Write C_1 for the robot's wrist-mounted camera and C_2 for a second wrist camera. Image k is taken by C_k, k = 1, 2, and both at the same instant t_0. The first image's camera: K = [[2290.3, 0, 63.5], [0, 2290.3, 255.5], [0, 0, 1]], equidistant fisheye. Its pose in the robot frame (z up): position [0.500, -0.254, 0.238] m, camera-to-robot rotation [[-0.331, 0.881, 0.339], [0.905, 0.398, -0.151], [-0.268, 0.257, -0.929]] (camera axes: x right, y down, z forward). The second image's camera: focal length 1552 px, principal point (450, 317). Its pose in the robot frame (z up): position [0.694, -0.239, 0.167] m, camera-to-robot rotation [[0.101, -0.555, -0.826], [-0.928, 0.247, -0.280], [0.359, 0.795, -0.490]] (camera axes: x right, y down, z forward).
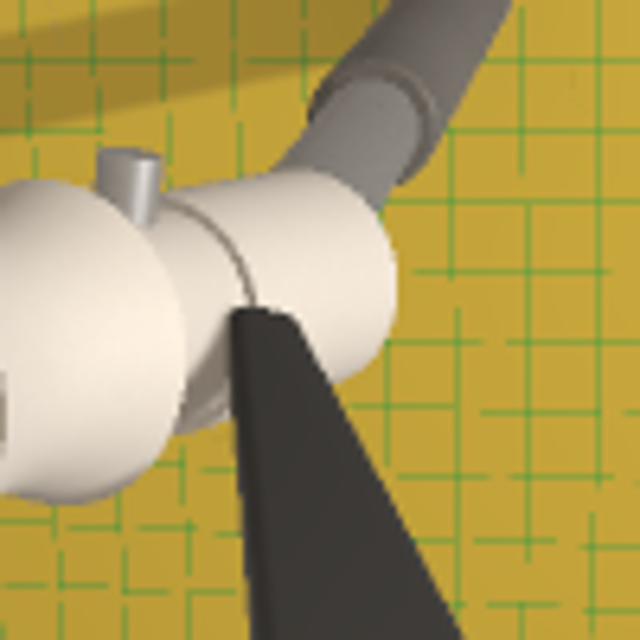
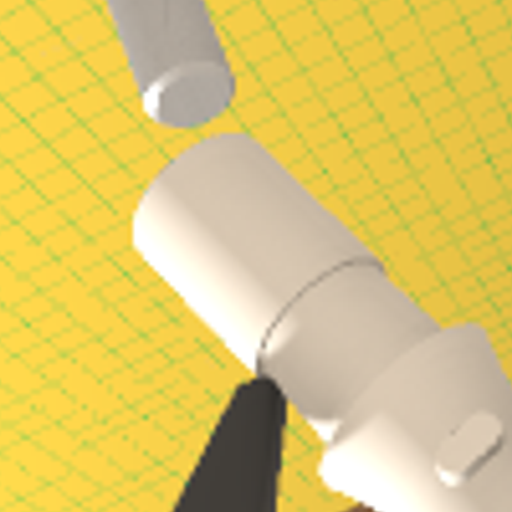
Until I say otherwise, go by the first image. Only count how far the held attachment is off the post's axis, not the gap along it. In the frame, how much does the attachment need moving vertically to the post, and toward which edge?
1 mm, toward the bottom edge

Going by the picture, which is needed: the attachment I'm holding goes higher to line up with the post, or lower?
lower

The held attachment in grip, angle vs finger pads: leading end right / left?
right

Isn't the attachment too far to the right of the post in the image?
Yes

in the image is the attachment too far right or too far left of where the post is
too far right

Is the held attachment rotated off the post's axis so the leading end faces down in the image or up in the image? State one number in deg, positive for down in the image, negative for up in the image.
5.8

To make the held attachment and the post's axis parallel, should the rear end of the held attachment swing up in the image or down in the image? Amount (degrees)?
5.8° down

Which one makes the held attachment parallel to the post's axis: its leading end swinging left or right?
left

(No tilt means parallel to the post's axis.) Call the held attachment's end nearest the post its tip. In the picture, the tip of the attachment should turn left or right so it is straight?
left
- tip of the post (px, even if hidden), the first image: (284, 251)
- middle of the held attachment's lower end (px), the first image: (301, 278)
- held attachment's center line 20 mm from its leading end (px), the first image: (167, 313)
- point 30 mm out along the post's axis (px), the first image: (212, 355)
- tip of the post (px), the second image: (192, 100)
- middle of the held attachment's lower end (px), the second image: (197, 195)
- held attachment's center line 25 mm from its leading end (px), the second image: (342, 343)
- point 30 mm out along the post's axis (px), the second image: (273, 310)
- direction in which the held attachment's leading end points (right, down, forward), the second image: [-0.67, -0.64, 0.38]
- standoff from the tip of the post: 12 mm
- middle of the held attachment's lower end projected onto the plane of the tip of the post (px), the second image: (169, 118)
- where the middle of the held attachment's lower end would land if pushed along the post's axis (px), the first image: (324, 242)
